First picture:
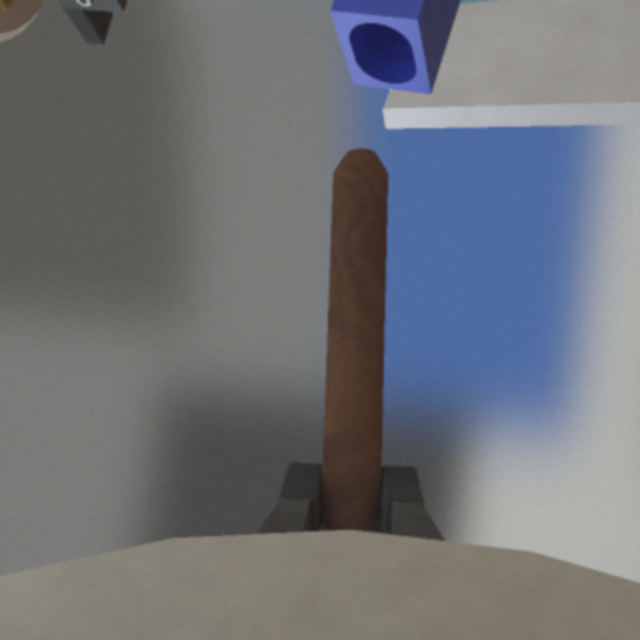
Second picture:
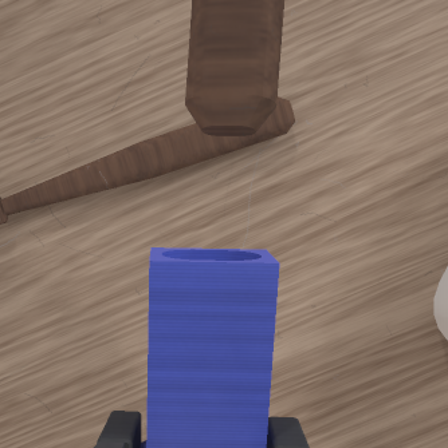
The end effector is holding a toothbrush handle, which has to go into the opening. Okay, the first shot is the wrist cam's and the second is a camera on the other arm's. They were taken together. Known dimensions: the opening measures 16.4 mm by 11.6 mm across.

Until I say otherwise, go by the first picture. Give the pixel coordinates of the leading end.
(361,160)
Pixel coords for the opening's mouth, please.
(383,54)
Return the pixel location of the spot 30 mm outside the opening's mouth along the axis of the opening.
(332,209)
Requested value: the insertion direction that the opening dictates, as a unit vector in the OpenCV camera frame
[0.30, -0.94, 0.13]
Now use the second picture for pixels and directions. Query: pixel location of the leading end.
(228,131)
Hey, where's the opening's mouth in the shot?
(211,254)
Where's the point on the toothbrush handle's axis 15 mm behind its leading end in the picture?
(235,33)
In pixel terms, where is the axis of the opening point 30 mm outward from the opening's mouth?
(219,55)
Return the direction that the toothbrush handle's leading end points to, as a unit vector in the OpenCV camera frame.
[-0.07, 1.00, 0.06]
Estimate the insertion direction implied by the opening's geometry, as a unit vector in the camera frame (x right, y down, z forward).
[-0.01, 0.95, 0.32]
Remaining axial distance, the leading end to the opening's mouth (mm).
19.3 mm
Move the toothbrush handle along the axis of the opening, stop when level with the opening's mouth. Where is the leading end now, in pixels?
(222,253)
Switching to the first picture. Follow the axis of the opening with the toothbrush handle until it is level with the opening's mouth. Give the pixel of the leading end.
(392,62)
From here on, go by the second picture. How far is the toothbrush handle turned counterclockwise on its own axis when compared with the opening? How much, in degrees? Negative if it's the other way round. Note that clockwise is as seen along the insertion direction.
-12
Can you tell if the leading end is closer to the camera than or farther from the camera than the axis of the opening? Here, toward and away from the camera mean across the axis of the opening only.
farther
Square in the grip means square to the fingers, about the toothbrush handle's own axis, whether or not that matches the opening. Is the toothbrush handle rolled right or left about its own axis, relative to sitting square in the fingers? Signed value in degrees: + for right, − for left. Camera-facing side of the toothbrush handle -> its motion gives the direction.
0
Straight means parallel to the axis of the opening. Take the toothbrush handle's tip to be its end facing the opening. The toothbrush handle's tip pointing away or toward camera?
toward
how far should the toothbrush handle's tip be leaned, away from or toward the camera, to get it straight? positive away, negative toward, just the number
+15°
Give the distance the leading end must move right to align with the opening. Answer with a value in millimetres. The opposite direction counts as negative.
-1.8
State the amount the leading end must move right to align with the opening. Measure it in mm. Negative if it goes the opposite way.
-1.8
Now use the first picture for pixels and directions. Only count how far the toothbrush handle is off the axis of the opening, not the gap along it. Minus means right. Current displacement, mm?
-2.1 mm
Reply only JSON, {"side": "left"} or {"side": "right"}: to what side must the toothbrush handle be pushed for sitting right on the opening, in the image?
{"side": "left"}
